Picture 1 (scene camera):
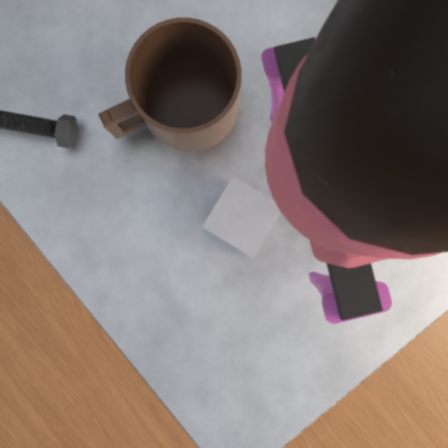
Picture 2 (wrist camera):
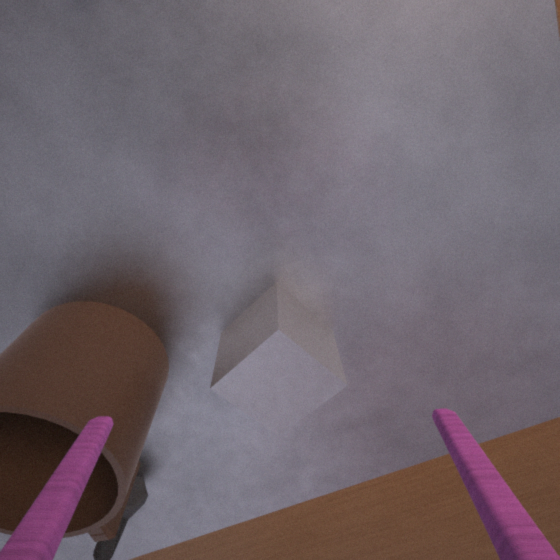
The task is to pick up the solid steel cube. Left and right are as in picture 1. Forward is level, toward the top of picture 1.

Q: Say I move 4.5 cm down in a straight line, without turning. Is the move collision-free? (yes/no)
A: yes
